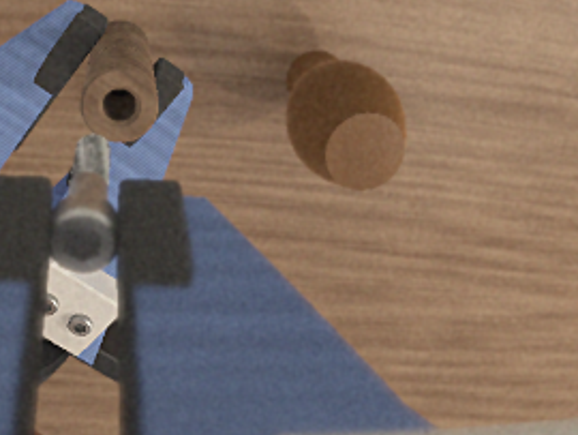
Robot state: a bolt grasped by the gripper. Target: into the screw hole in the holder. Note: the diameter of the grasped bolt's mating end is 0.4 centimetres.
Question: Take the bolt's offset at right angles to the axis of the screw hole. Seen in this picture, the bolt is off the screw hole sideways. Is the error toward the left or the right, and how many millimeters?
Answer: Toward the left, 2.9 mm
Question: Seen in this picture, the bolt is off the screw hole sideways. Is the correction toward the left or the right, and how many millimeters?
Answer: Toward the right, 2.9 mm
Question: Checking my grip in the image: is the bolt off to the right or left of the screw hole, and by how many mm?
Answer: Left, 2.9 mm
